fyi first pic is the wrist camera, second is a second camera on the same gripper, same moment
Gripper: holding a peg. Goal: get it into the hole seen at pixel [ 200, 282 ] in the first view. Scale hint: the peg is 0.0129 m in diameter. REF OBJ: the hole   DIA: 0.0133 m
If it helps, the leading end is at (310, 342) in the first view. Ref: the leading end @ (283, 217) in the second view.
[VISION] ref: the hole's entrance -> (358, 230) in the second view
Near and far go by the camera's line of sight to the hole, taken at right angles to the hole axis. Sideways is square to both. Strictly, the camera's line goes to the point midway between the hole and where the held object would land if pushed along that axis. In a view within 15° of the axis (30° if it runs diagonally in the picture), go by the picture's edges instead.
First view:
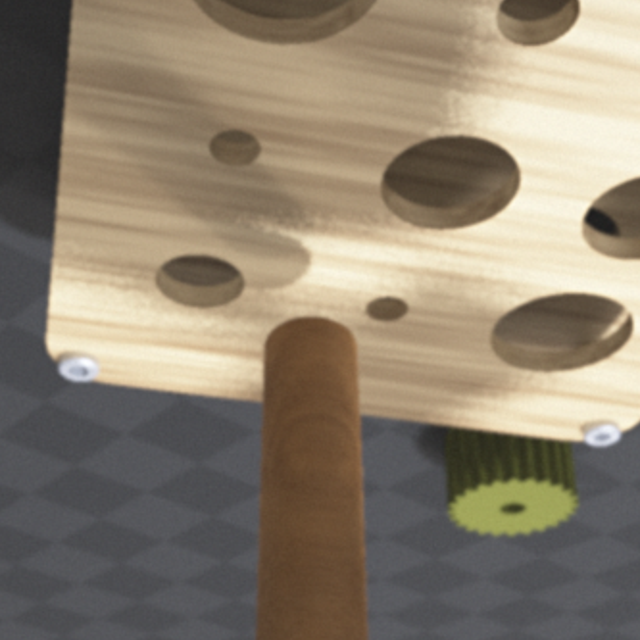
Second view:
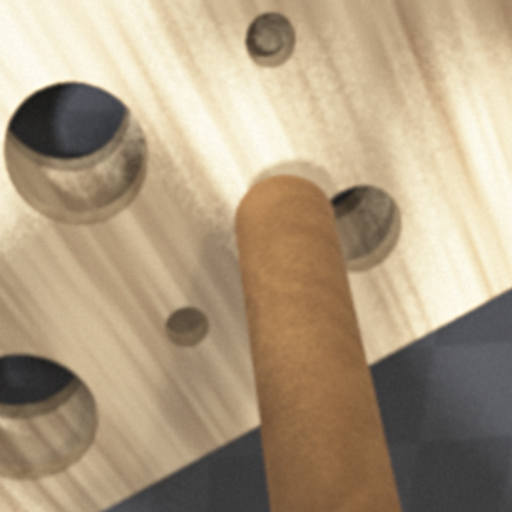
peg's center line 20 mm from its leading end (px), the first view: (311, 457)
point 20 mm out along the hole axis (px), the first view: (193, 397)
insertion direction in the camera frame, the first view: [0.00, -0.88, 0.47]
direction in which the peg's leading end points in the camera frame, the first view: [0.00, -0.80, 0.60]
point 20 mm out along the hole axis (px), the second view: (397, 298)
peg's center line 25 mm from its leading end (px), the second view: (304, 335)
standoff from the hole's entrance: 14.0 mm
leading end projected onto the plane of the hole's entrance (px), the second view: (261, 171)
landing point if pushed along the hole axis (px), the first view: (310, 261)
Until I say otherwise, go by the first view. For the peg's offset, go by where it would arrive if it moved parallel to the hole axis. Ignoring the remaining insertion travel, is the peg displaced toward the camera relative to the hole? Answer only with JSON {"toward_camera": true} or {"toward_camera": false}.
{"toward_camera": true}
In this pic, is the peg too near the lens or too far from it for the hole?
Too near
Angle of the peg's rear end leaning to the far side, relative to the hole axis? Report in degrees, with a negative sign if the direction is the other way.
-9.1
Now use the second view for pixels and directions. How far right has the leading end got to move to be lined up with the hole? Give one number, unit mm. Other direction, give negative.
8.1
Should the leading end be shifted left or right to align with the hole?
right
